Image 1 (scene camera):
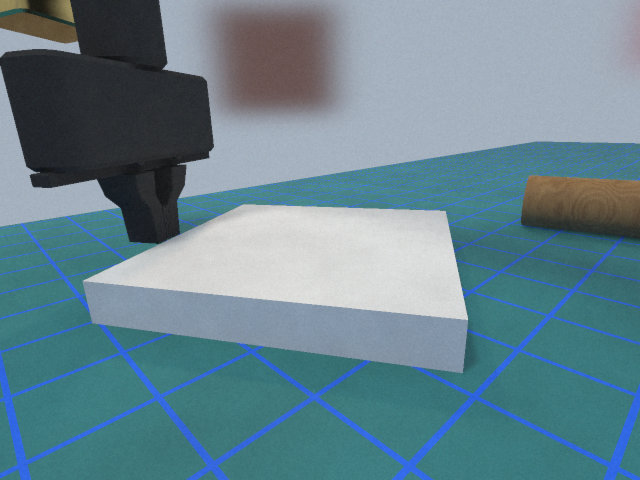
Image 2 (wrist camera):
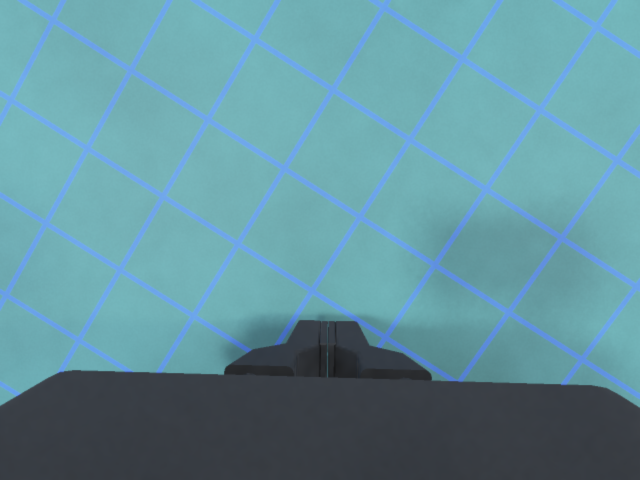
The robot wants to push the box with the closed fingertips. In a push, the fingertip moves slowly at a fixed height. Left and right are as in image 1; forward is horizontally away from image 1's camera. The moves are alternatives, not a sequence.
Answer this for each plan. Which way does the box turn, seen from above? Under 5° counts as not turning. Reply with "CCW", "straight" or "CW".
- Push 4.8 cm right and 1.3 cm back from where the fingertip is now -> straight
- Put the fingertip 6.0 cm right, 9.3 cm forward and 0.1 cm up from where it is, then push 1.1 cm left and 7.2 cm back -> CCW
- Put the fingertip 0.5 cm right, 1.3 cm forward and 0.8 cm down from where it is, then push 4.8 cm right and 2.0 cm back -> straight
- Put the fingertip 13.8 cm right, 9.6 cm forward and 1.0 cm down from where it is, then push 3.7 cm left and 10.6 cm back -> straight
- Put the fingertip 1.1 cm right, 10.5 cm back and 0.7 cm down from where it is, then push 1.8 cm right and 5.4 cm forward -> CW
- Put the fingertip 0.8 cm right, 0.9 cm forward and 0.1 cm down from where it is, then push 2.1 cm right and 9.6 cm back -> CCW
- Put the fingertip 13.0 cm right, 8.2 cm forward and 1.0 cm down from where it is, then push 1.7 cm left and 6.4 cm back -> straight
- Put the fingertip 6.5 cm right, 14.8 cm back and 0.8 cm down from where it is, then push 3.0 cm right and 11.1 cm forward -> straight
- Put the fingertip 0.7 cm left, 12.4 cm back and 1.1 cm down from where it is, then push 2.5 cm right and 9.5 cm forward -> CW
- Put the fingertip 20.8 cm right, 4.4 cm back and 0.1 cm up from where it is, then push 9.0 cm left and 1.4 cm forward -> straight
